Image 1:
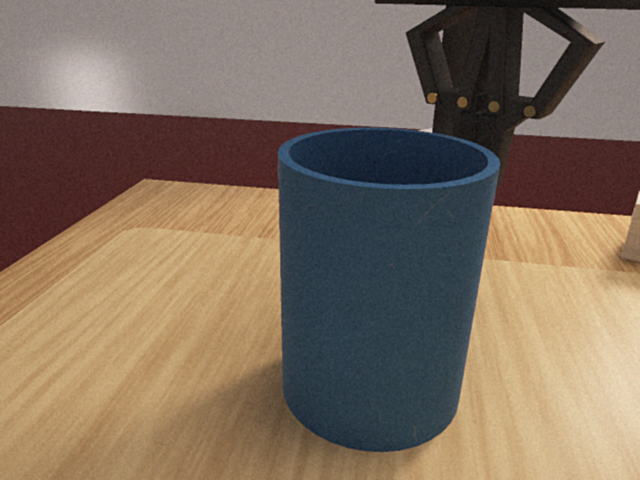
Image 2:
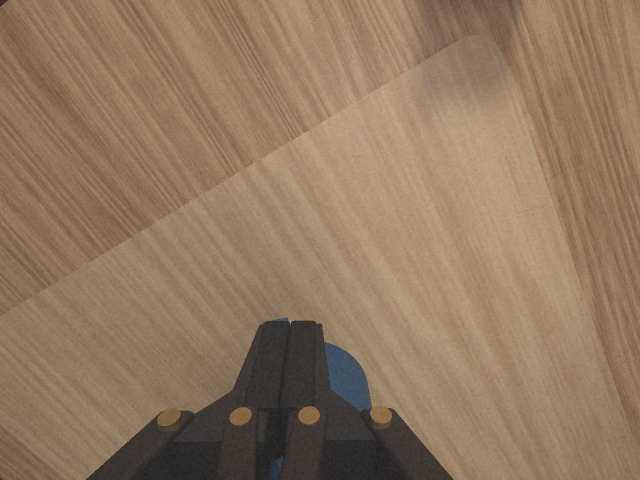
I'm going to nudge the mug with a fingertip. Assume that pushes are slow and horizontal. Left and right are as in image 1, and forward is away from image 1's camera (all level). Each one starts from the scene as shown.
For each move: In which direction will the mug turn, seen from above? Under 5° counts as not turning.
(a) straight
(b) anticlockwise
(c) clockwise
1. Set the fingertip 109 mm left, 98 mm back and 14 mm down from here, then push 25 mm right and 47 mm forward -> c
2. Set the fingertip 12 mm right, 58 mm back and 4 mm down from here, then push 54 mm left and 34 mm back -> c
